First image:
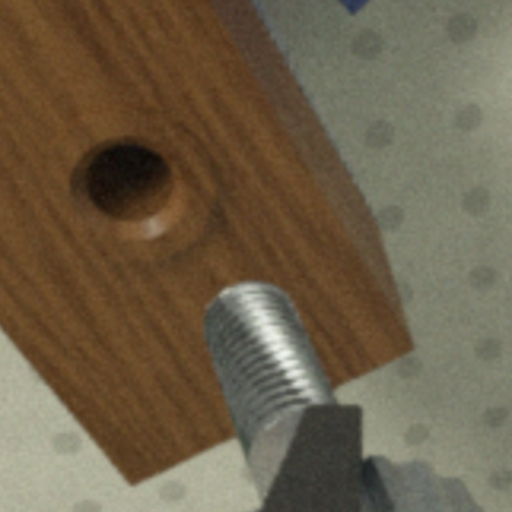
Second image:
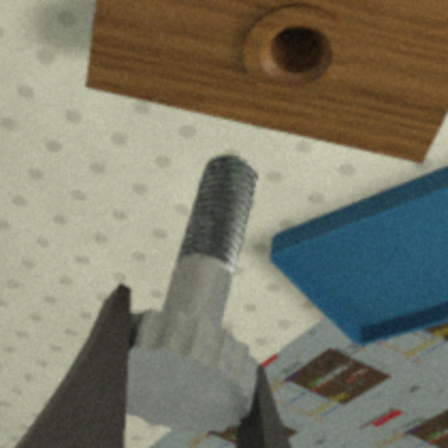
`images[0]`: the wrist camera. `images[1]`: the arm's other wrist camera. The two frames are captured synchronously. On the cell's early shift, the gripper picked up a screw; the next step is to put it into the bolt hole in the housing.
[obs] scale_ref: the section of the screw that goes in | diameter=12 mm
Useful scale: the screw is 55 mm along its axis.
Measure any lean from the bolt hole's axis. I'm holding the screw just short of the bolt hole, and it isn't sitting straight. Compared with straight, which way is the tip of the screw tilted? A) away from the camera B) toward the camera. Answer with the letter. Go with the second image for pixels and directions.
B
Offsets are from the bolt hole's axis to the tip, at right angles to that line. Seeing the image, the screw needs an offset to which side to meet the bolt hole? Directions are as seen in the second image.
The right
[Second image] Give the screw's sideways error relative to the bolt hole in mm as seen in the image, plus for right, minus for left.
-11.4 mm
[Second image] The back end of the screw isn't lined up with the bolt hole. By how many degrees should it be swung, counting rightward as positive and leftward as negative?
+6°
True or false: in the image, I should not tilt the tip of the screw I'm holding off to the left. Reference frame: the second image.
False
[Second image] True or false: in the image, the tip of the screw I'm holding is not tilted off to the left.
True
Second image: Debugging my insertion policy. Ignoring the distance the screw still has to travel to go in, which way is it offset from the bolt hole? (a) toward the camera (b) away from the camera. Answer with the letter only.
b
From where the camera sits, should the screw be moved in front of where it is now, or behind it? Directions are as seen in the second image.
in front
